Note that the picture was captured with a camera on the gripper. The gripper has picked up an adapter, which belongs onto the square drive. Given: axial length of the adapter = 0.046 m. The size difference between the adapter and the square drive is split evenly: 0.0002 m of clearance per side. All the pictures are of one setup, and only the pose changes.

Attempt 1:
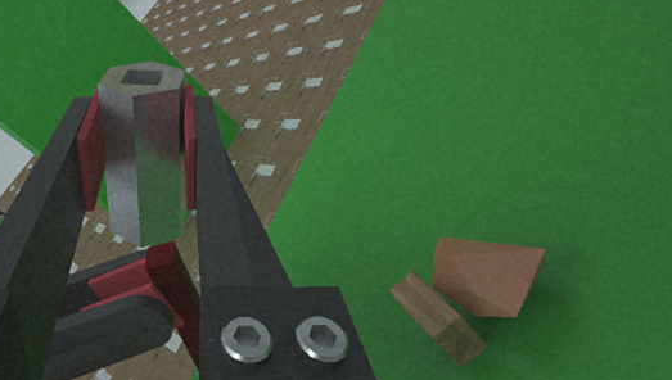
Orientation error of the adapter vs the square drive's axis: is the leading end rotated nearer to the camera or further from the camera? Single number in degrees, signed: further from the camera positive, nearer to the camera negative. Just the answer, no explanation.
7
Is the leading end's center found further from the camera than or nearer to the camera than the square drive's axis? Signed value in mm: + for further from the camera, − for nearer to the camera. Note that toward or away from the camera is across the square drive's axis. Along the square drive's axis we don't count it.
-3

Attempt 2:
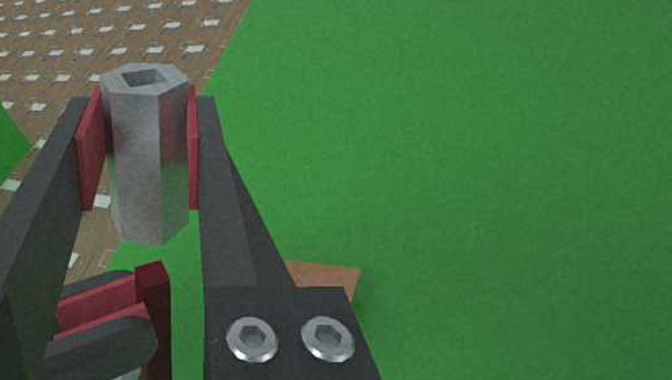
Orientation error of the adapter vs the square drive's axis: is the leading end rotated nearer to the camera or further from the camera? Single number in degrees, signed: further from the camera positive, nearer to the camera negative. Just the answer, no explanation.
0
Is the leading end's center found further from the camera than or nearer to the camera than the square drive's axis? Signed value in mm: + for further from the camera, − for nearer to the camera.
0

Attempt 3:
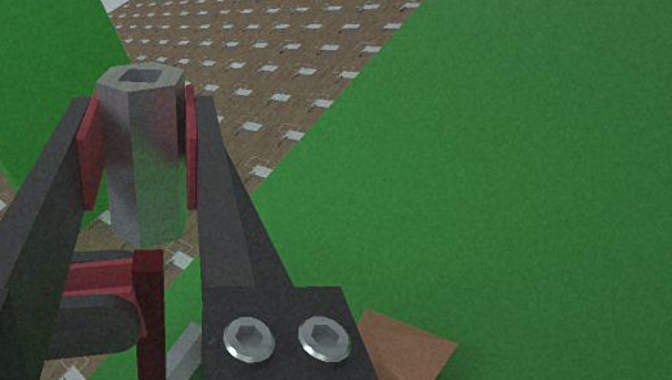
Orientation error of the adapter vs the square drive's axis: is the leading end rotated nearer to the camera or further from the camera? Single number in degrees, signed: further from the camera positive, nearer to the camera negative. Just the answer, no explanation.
-1
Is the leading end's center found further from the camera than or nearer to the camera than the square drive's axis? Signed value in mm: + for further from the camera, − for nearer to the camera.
0

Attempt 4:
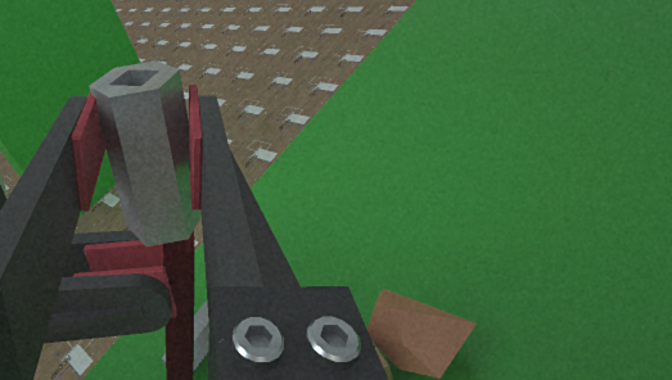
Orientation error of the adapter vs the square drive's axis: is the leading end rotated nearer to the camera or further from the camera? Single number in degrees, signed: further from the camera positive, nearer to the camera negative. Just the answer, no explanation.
-1
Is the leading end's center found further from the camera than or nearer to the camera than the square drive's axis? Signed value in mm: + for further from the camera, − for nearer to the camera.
1

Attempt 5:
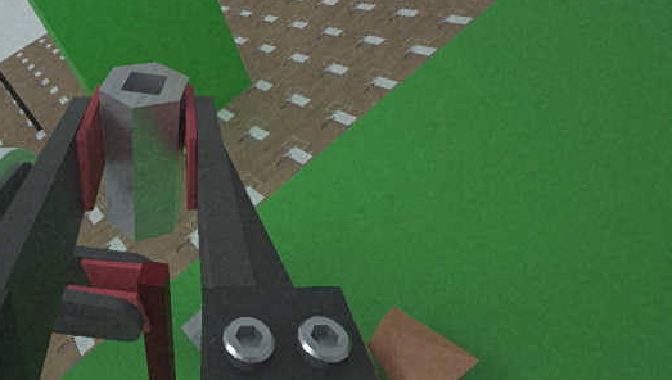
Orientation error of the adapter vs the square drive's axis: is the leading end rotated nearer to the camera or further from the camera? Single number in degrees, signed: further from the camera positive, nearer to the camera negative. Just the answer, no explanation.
1
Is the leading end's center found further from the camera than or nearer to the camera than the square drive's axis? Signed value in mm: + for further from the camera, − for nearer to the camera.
-2
